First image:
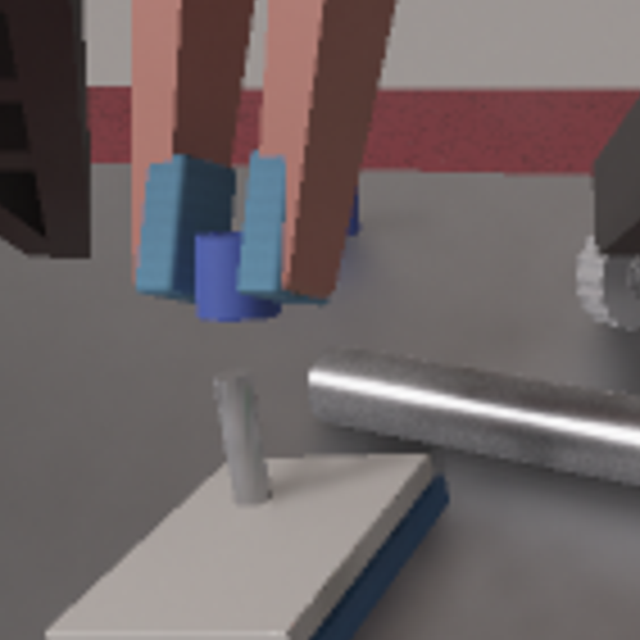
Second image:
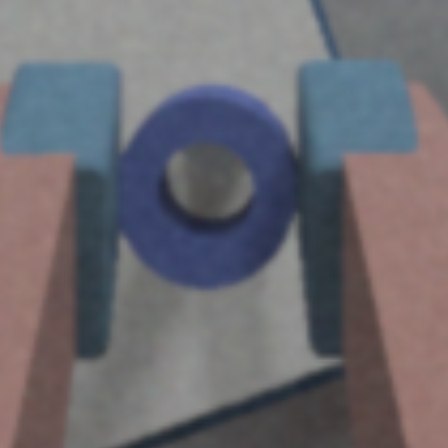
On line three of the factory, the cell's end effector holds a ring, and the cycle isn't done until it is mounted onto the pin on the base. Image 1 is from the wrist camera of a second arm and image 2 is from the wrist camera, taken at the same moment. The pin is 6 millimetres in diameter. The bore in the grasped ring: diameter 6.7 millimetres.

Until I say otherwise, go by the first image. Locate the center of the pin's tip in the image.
(232, 374)

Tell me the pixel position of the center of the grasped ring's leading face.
(238, 316)

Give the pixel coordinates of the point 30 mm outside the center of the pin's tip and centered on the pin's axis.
(199, 181)

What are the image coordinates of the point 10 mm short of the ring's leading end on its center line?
(236, 250)

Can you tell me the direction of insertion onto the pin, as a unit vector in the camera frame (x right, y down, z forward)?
[0.17, 0.93, 0.33]

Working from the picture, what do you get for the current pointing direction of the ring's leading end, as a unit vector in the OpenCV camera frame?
[0.04, 0.97, 0.23]

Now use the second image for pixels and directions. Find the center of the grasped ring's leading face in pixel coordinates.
(212, 172)

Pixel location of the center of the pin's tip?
(215, 133)

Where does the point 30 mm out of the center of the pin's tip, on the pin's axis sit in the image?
(213, 96)

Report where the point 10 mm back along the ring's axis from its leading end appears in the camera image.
(207, 188)

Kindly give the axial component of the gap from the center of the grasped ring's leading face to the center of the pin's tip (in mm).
8.3 mm

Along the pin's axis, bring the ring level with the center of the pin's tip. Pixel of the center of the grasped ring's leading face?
(213, 178)

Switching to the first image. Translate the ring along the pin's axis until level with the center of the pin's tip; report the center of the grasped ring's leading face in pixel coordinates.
(247, 367)

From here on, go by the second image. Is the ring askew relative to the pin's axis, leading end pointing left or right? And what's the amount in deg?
Right, 2 degrees

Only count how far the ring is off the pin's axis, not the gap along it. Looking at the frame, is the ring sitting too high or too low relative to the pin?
Too low

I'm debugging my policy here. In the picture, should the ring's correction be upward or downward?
Upward

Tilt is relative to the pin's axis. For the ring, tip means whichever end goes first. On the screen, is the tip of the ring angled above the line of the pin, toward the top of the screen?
Yes

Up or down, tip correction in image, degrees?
Down 10°
